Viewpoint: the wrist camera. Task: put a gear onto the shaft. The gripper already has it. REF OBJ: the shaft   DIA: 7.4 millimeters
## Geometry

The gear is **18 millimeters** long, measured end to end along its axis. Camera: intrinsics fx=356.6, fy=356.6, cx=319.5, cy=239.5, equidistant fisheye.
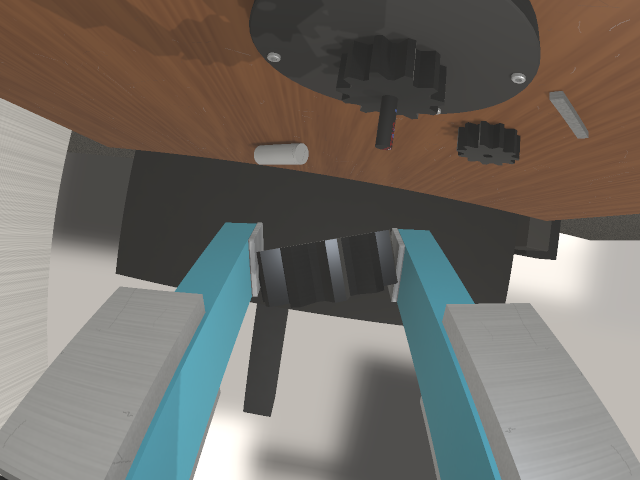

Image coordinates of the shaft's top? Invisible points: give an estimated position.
(383, 147)
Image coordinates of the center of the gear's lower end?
(321, 240)
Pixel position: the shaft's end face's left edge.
(374, 146)
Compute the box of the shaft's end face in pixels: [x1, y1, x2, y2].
[374, 144, 391, 150]
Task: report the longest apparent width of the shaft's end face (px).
17 px
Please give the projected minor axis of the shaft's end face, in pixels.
5 px
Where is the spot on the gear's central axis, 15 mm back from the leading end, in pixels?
(328, 282)
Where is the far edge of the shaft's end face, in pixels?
(382, 149)
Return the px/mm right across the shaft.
2.3
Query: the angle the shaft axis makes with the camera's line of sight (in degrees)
74°
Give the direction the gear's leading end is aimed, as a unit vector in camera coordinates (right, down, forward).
[-0.17, -0.99, 0.00]
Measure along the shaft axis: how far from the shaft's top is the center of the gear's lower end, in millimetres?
44 mm
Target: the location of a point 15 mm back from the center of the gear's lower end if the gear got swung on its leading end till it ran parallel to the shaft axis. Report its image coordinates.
(314, 282)
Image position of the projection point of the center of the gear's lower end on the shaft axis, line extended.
(368, 248)
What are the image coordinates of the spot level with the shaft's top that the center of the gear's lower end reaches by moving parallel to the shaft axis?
(341, 123)
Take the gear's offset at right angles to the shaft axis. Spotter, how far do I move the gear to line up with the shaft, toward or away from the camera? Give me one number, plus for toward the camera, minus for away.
-23 mm
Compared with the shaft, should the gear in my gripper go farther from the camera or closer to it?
It should go farther from the camera.
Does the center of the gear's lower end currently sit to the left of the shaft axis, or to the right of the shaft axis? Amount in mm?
left, 18 mm
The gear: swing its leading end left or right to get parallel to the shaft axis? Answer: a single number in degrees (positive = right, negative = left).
19
